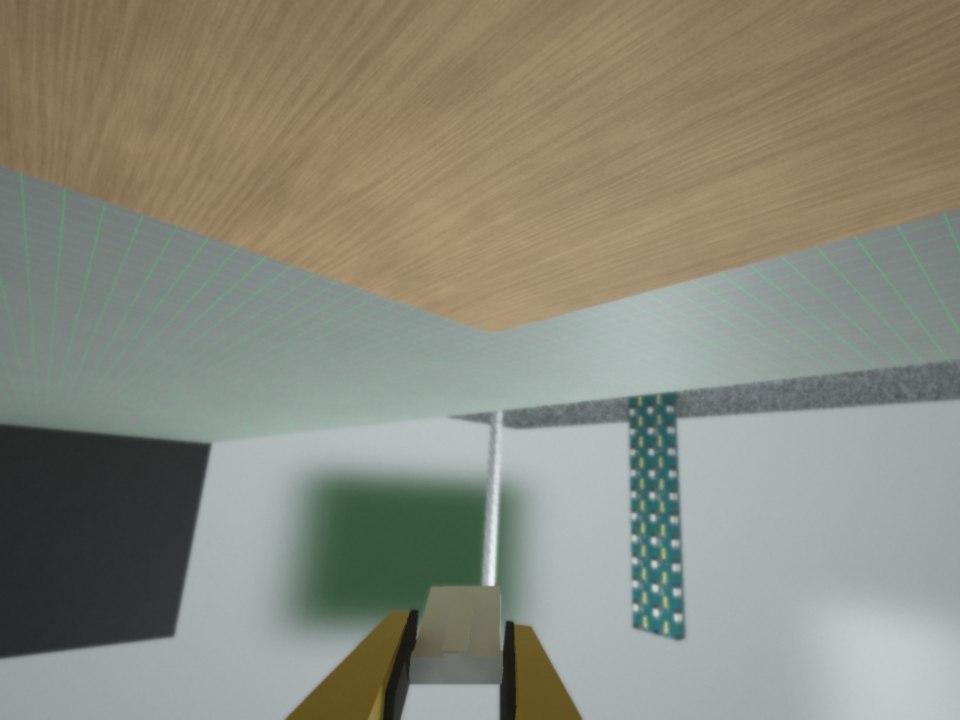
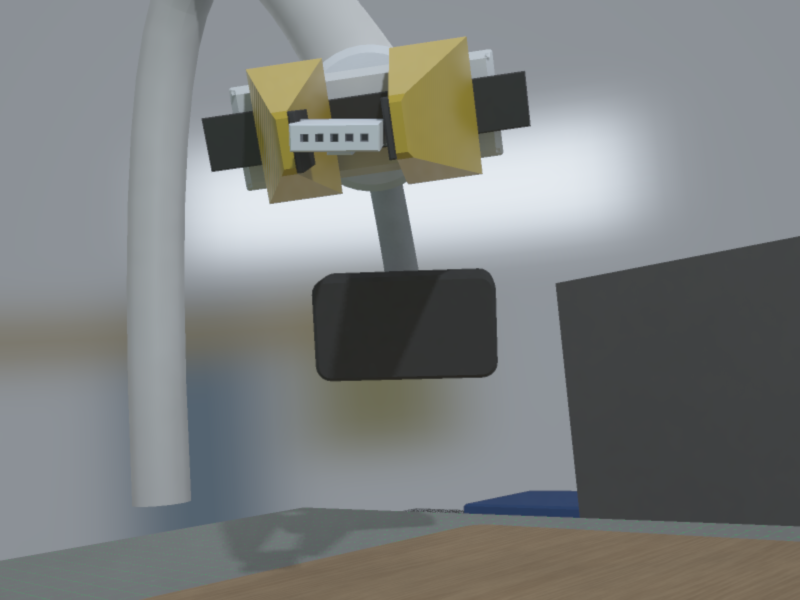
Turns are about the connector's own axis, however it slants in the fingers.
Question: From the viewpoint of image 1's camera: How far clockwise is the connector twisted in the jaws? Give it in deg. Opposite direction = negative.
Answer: -8

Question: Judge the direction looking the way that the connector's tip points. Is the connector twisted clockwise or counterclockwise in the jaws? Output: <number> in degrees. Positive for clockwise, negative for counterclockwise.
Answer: -8

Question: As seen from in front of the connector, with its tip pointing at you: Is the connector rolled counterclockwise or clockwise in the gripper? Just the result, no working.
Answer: clockwise

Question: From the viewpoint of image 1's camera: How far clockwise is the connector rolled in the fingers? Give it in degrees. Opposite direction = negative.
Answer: -8
